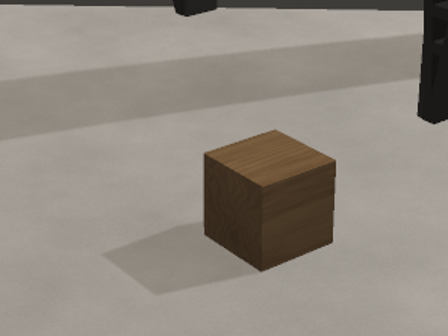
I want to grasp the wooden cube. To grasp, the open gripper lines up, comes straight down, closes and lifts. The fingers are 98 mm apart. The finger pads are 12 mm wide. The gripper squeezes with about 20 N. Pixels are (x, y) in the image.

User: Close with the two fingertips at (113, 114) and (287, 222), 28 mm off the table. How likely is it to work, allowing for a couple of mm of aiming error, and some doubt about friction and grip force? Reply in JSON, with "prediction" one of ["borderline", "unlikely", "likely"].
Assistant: {"prediction": "unlikely"}
